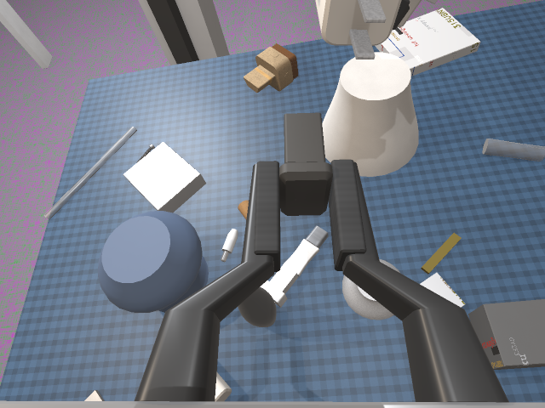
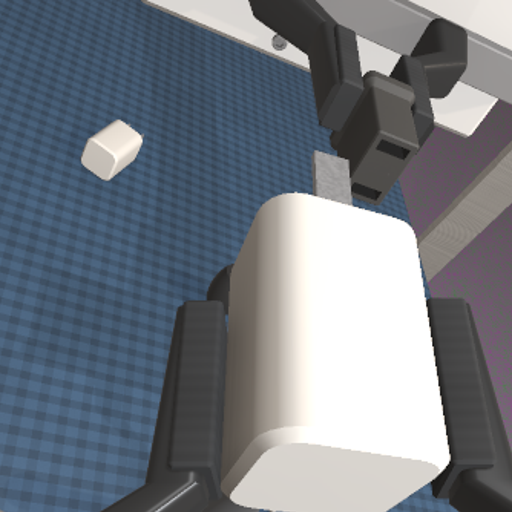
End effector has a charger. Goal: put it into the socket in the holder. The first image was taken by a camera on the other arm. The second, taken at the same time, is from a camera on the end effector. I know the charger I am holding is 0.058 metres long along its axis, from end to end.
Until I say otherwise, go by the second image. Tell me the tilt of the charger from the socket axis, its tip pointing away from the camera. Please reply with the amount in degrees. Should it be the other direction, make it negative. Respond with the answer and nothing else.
-4
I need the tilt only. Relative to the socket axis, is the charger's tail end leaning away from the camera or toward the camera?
away
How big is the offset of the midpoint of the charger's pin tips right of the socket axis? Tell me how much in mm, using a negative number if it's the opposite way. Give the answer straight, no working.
-13
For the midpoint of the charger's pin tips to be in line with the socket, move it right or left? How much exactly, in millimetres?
right, 13 mm
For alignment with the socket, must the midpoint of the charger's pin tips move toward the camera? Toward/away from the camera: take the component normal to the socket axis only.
no
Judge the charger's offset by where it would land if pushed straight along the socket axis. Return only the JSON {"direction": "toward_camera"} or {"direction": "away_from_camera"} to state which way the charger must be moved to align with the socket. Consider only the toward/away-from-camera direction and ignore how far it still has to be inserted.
{"direction": "away_from_camera"}
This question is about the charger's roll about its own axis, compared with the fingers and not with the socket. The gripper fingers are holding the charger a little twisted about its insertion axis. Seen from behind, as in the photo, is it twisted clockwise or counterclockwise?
Clockwise
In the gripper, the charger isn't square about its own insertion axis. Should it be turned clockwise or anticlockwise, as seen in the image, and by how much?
anticlockwise, 20°
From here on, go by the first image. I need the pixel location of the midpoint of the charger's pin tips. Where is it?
(370, 40)
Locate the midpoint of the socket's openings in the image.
(301, 134)
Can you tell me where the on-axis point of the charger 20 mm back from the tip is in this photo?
(360, 9)
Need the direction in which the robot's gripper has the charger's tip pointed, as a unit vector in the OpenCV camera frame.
[0.02, 0.82, -0.57]
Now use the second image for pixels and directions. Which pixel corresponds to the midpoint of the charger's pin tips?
(315, 183)
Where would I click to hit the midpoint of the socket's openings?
(378, 171)
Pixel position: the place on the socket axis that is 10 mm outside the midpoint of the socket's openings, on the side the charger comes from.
(383, 199)
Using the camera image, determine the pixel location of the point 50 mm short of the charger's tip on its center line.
(327, 431)
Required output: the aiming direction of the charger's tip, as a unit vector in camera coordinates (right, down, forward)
[0.00, -0.85, 0.53]
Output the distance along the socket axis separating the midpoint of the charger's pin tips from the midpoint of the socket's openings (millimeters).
30 mm
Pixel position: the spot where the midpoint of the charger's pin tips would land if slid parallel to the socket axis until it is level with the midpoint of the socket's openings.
(310, 93)
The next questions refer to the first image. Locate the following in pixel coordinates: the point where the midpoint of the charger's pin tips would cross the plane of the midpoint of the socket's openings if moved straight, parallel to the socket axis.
(384, 104)
